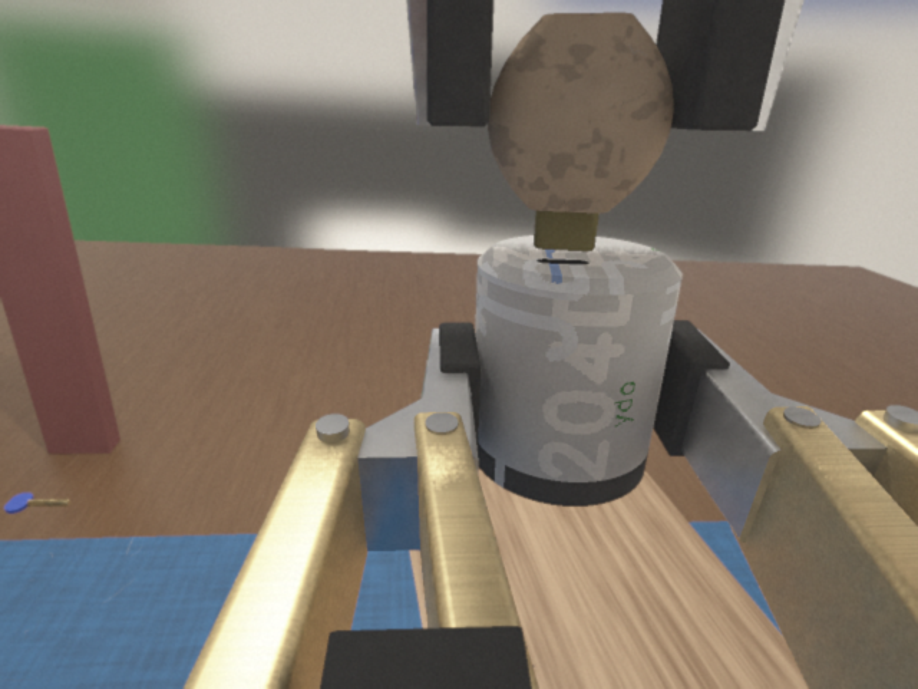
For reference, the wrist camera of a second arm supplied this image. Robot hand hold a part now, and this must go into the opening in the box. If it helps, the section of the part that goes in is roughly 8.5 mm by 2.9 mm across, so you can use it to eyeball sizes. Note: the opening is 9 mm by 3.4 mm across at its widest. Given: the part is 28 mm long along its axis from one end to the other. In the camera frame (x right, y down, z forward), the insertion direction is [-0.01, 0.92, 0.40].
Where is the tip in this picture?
[563, 248]
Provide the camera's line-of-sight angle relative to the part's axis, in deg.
76.1
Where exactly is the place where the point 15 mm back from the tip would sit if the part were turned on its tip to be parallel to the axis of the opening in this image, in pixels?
[574, 133]
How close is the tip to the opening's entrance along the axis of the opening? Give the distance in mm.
6.2 mm
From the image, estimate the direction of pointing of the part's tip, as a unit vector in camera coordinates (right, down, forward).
[-0.01, 0.91, 0.42]
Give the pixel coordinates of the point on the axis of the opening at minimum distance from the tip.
[566, 225]
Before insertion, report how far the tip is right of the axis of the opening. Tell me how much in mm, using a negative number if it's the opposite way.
-0.1
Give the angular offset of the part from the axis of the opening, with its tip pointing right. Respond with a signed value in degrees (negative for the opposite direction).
-0.1
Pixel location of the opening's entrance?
[562, 261]
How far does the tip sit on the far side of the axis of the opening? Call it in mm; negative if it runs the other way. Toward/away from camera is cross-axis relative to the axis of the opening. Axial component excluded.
-16.9
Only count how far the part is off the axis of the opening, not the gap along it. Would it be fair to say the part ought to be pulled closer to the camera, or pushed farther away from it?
pushed
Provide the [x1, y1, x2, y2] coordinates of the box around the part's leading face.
[534, 244, 592, 251]
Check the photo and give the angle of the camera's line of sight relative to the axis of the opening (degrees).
75.7
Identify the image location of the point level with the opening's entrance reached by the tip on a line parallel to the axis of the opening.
[559, 290]
